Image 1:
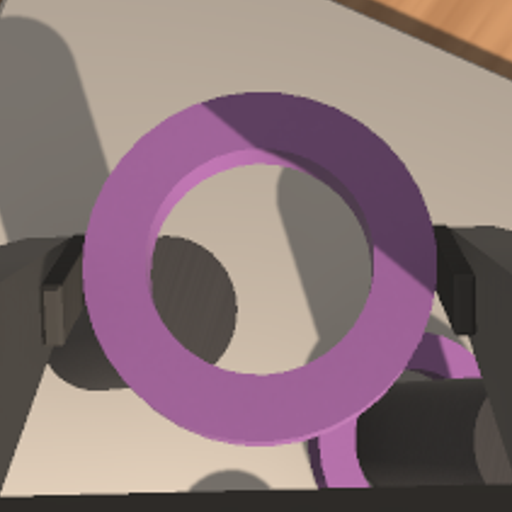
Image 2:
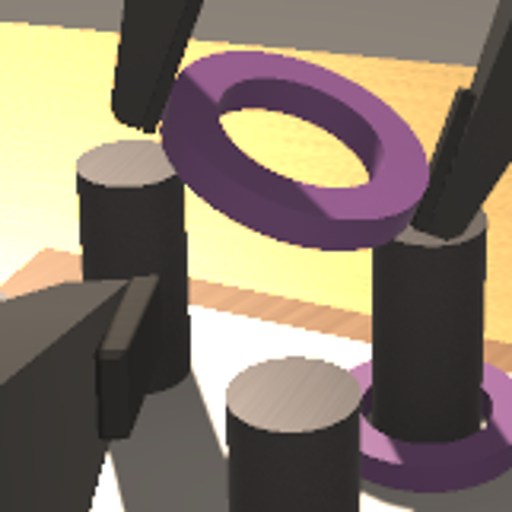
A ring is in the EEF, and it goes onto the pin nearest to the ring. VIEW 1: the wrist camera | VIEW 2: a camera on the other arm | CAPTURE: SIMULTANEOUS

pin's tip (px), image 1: (167, 308)
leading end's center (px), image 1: (260, 269)
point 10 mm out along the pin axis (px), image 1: (187, 303)
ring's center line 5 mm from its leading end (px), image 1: (259, 259)
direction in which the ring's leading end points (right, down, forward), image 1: [0.01, 0.37, 0.93]
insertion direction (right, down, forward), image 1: [-0.34, 0.25, 0.91]
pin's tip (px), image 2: (293, 393)
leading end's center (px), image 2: (288, 163)
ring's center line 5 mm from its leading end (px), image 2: (300, 136)
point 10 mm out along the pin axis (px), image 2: (292, 337)
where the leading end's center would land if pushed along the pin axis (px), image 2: (292, 397)
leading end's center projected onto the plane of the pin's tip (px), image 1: (168, 299)

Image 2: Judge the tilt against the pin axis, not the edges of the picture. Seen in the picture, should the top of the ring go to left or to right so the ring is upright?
left

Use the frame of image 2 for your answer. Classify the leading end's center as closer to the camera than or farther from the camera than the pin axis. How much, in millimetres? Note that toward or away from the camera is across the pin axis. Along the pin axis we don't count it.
1.3 mm closer

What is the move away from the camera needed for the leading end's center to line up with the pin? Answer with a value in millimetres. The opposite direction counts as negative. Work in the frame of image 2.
1.3

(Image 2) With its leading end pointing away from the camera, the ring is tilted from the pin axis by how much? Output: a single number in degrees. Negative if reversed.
8.9

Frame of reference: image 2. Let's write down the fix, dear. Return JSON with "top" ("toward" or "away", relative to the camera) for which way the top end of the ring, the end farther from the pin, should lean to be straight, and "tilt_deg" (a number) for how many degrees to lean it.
{"top": "away", "tilt_deg": 8.9}

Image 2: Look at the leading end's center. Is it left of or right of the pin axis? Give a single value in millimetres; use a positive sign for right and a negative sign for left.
-0.2
